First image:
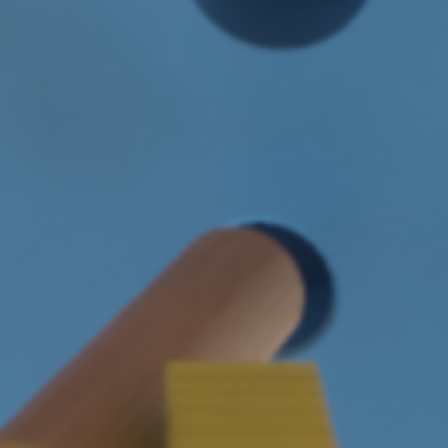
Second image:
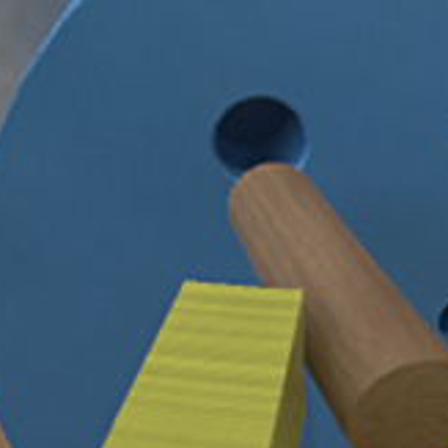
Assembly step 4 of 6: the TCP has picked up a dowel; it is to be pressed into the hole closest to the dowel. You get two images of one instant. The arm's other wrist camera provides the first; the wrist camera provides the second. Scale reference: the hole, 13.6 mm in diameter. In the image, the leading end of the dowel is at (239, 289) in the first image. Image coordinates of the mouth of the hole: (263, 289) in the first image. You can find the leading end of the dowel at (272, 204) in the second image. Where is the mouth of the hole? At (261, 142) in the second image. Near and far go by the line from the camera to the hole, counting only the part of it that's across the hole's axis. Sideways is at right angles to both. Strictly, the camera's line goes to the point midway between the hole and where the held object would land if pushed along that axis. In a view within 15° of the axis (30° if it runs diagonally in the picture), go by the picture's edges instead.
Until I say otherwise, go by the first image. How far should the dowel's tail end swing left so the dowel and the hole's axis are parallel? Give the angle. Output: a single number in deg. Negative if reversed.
-6.3

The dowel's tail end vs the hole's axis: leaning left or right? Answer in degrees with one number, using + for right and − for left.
-6.3

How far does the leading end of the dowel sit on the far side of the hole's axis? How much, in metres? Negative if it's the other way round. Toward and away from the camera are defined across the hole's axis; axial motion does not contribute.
-0.0042

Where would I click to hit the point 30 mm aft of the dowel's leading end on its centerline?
(123, 415)

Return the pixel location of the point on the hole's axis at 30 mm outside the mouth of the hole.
(198, 414)

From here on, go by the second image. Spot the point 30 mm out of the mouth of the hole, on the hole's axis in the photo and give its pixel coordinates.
(289, 227)

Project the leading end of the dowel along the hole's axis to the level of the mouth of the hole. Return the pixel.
(261, 171)

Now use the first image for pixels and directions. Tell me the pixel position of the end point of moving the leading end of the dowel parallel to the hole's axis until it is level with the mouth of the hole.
(263, 244)

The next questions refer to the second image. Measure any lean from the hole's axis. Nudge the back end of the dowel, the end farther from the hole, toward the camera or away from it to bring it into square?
Toward the camera

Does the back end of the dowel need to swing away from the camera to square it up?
No
